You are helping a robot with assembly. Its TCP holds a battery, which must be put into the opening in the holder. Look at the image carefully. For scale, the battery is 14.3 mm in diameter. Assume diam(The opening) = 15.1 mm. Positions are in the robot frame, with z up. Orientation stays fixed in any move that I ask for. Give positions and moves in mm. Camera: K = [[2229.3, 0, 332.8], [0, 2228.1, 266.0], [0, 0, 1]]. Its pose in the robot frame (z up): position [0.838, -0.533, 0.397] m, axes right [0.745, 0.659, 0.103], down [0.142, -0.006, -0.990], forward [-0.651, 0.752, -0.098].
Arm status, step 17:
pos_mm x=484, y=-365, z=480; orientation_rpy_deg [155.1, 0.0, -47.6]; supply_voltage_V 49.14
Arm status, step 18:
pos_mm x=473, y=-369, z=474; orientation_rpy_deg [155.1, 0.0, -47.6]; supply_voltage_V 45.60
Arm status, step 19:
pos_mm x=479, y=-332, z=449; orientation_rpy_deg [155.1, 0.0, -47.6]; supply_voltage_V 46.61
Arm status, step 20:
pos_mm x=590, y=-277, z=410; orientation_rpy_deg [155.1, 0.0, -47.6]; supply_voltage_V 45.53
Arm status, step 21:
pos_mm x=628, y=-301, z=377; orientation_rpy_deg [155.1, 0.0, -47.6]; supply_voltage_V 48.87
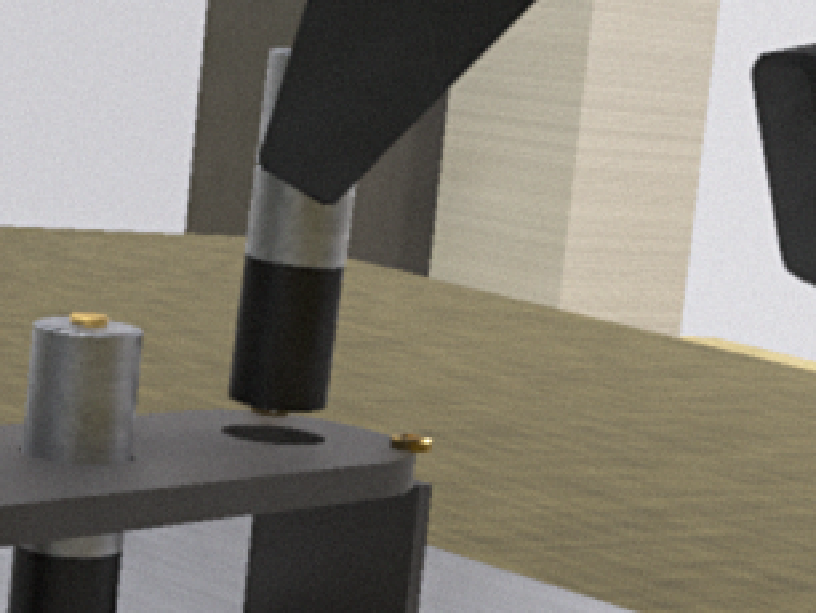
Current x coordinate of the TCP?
628
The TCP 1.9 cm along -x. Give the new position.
x=609, y=-301, z=377
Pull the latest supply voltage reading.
48.87 V
